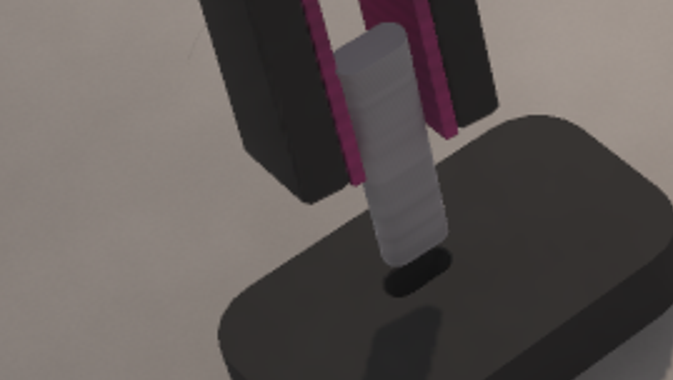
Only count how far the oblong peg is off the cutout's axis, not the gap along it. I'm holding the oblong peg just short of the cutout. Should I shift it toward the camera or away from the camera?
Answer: I should shift it away from the camera.
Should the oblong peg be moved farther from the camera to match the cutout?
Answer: Yes
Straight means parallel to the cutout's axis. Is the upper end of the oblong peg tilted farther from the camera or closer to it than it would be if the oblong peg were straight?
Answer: closer
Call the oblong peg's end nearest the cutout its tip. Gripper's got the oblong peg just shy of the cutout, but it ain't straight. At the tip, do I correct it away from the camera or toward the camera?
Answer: Toward
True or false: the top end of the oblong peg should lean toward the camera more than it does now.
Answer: False
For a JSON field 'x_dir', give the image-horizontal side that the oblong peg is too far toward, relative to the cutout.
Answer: right
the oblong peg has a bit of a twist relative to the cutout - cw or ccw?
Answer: cw
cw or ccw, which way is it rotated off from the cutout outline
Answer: cw
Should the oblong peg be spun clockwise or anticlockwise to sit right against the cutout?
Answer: anticlockwise
